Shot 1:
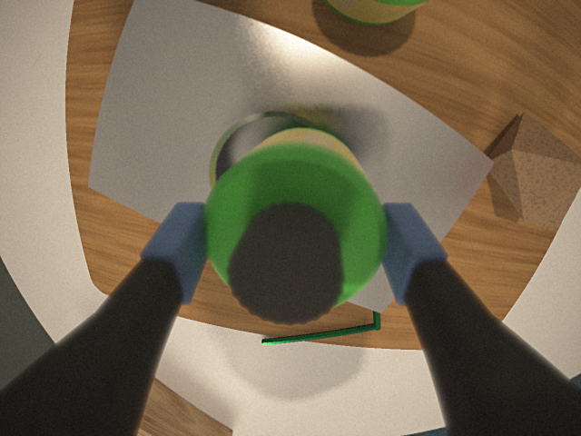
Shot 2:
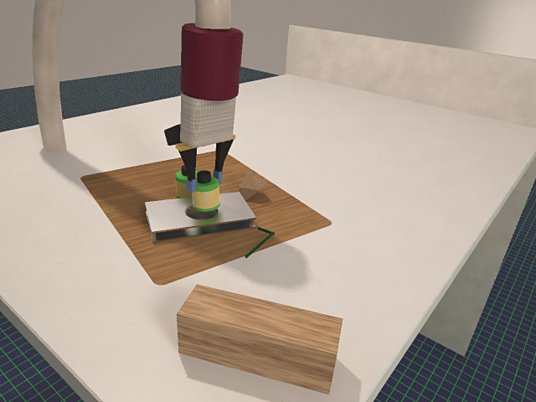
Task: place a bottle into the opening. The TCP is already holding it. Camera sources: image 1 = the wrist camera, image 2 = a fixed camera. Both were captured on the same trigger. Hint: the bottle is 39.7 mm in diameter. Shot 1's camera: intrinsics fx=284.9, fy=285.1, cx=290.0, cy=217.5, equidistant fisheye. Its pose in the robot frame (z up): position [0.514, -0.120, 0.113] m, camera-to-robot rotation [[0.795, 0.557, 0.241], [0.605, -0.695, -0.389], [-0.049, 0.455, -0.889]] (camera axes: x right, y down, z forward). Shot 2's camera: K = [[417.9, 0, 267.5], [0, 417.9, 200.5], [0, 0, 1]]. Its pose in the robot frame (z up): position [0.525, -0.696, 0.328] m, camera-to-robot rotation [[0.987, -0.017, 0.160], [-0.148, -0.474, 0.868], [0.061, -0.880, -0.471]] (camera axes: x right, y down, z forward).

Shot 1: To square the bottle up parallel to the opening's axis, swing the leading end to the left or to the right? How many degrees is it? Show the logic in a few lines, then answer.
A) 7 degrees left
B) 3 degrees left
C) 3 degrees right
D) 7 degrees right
Leading end at (302, 186)
50 mm back along its center line: (286, 271)
If it were straight, that would be at (300, 285)
The difference has a component of 16.1 px to the left
At about 5.6 px/mm, that's 16.1 / 5.6 = 2.9 mm
Its back end leans asin(2.9 / 50) = 3° that way, so its leading end points to the right
Final answer: B
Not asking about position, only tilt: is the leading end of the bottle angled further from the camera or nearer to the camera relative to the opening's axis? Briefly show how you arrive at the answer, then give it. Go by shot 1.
If it were straight, the bottle would be seen about 21° from end-on
It's seen about 17° from end-on
Its back end leans 21 - 17 = 4° nearer to the camera, so its leading end points further from the camera
Final answer: Further
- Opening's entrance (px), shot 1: (274, 180)
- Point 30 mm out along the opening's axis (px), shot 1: (263, 219)
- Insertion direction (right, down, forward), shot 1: [0.05, -0.45, 0.89]
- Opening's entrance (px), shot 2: (201, 211)
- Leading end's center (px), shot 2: (206, 206)
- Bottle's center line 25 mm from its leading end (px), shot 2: (205, 191)
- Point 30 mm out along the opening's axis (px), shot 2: (201, 193)
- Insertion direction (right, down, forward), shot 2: [-0.06, 0.88, 0.47]
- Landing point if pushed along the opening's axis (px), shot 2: (206, 209)
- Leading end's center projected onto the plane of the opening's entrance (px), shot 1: (303, 181)
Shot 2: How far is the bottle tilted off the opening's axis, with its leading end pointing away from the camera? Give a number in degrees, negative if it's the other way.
-1
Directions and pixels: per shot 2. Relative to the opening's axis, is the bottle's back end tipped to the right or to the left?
Left
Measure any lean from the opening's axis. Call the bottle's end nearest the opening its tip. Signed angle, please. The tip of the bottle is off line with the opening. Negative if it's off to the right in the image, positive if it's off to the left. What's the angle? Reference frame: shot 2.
-4°
